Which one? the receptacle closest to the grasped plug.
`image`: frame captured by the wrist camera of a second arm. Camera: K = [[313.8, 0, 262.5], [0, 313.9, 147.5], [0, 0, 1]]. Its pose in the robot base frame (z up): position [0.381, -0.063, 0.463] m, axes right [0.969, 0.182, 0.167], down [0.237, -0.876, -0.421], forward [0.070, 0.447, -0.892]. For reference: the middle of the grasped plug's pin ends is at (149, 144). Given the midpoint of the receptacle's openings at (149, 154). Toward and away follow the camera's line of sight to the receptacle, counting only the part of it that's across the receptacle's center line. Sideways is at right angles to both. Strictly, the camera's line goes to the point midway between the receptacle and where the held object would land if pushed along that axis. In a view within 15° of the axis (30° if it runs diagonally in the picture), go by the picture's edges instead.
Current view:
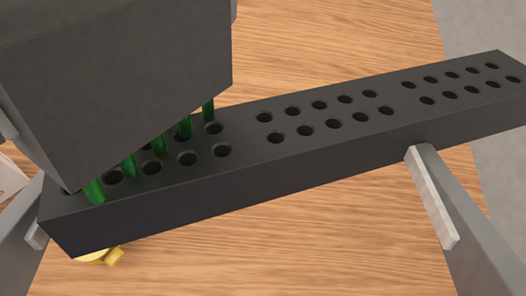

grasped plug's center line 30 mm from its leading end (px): (111, 14)
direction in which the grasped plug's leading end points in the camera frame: [-0.05, 0.71, 0.71]
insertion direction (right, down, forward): [-0.01, 0.70, 0.72]
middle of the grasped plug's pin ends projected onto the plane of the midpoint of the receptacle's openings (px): (150, 147)
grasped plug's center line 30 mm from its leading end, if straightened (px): (102, 15)

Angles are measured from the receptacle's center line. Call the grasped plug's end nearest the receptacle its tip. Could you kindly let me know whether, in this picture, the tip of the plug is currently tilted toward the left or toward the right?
The tip is tilted toward the left.

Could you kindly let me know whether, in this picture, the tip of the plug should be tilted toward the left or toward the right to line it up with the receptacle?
The tip should be tilted toward the right.

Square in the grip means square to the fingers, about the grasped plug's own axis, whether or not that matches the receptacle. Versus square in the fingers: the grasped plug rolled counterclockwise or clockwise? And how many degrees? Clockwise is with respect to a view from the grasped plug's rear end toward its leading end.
counterclockwise, 2 degrees

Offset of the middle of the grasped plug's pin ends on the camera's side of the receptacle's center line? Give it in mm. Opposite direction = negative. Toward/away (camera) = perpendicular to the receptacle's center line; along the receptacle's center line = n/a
-2

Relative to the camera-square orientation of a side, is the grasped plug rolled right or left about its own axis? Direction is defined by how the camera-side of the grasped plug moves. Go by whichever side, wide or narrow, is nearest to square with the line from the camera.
right

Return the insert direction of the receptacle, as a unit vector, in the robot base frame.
[0.21, -0.29, -0.93]

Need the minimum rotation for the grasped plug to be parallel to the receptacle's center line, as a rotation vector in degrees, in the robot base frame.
[1, -2, 1]

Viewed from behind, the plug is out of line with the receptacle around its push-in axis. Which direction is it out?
Counterclockwise

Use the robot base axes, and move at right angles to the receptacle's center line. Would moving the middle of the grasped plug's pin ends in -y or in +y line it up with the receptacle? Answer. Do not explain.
-y
